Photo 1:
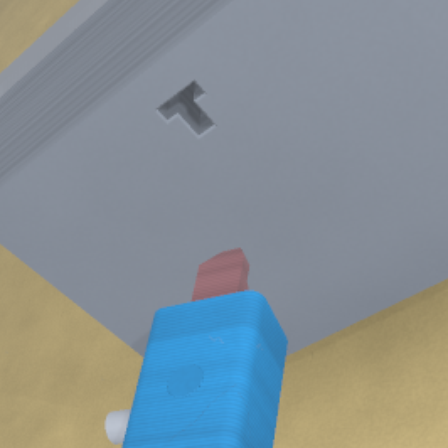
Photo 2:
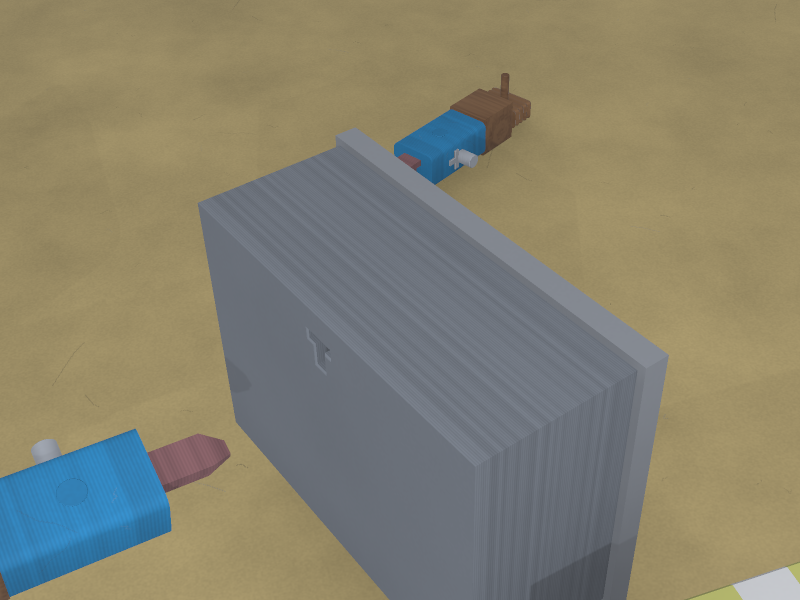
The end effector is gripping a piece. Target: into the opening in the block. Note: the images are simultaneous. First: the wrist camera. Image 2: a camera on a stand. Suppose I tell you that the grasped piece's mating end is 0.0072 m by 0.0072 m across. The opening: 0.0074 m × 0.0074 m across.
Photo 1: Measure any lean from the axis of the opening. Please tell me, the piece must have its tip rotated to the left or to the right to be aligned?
To the left.
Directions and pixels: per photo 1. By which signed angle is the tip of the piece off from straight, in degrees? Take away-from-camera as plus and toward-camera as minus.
-3°
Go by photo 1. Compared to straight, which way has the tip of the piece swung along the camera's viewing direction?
Toward the camera
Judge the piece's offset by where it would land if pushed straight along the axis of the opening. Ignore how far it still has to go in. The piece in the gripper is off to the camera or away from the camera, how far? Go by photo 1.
Away from the camera, 8.7 mm.
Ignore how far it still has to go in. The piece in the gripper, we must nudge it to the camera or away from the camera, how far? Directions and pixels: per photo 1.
To the camera, 8.7 mm.
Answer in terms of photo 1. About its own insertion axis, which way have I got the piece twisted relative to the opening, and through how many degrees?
Clockwise, through 15 degrees.
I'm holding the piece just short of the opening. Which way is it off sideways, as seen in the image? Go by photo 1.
Right.
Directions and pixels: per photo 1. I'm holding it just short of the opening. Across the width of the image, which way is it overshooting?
To the right.
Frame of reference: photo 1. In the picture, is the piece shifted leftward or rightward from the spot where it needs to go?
It's shifted rightward.
